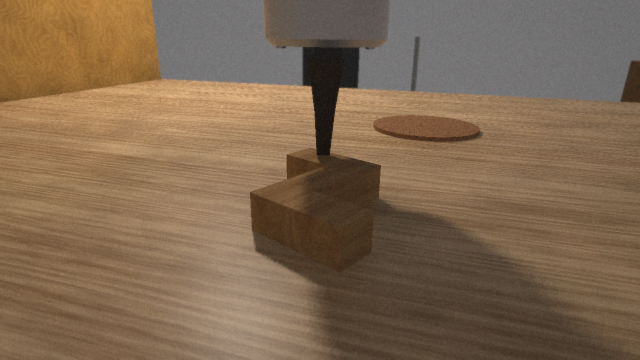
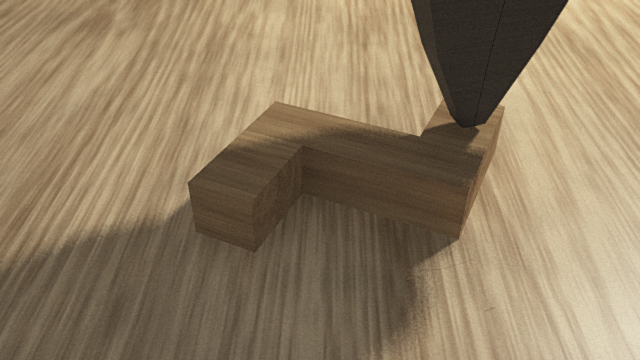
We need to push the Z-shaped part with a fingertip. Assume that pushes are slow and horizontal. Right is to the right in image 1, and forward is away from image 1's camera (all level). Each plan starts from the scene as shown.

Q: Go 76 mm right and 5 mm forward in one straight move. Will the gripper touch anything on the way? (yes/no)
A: no

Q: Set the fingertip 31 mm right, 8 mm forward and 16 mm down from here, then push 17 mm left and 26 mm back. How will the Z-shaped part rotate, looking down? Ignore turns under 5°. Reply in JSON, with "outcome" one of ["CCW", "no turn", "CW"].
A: {"outcome": "no turn"}

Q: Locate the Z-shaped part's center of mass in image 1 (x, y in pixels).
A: (321, 194)
